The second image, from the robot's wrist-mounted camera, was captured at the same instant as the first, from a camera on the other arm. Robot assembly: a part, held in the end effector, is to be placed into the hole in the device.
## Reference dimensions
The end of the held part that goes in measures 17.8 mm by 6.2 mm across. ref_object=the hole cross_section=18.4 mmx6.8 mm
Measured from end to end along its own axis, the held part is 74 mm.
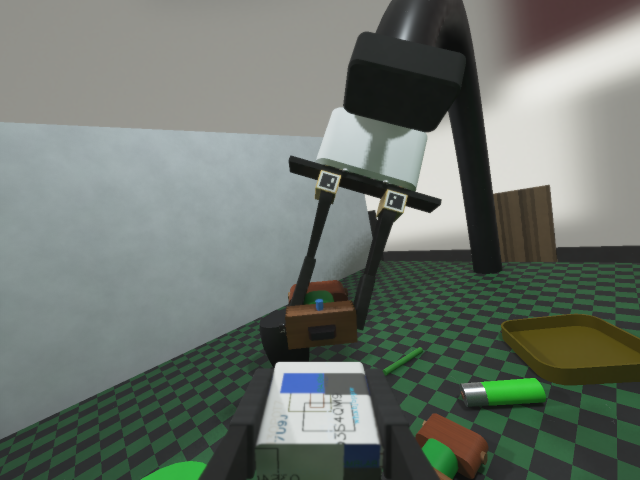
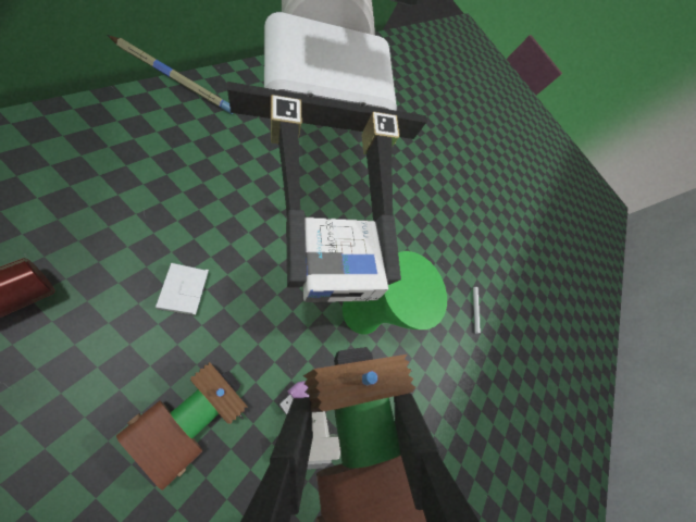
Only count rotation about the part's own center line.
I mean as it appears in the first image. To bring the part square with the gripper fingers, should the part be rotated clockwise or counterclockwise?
clockwise
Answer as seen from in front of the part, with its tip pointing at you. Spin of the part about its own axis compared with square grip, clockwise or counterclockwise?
counterclockwise
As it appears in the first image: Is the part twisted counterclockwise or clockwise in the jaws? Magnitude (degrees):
20° counterclockwise
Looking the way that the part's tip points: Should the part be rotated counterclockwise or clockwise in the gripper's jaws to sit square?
counterclockwise
